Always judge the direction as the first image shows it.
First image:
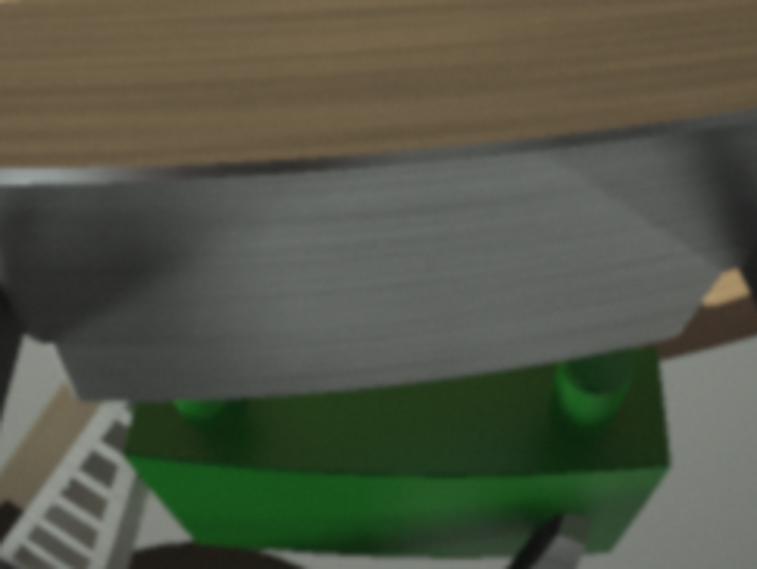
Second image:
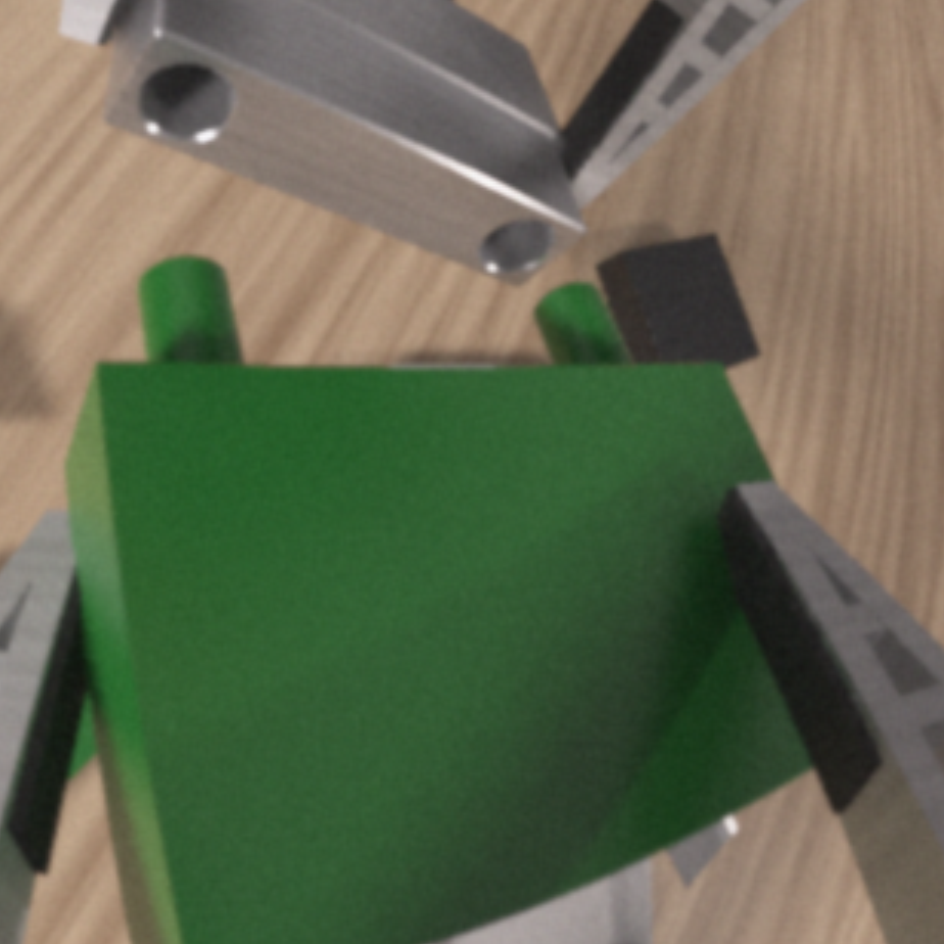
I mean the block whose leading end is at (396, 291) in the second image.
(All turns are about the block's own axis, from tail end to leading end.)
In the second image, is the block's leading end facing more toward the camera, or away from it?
Away

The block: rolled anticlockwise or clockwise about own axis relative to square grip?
Anticlockwise

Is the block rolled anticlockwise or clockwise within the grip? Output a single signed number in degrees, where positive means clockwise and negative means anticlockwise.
-22
